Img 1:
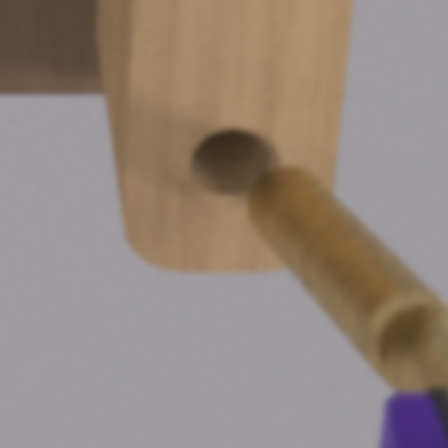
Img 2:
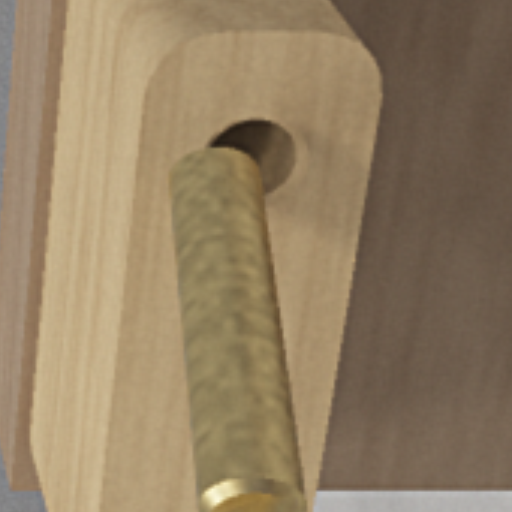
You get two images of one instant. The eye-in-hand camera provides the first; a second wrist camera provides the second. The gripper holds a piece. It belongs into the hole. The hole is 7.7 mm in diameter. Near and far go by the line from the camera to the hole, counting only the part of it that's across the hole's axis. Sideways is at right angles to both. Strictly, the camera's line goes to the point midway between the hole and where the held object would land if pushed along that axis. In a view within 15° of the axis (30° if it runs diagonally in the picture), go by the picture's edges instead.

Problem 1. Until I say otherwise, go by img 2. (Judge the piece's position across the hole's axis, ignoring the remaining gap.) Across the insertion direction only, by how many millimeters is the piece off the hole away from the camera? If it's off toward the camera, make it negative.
-3 mm

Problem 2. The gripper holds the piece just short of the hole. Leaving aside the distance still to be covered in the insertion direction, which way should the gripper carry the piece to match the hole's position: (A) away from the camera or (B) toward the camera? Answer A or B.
A

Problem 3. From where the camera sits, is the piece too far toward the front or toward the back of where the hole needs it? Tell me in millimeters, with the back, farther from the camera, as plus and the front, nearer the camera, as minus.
-3 mm

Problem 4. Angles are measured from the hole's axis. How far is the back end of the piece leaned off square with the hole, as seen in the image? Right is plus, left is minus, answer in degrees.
-15°

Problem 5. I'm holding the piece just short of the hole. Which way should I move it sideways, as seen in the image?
Right.

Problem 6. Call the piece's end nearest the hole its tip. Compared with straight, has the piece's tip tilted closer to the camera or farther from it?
Closer to the camera.

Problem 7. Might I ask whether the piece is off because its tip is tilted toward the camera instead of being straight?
Yes

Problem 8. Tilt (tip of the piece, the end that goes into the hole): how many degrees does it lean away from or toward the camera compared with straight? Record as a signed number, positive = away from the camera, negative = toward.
-13°
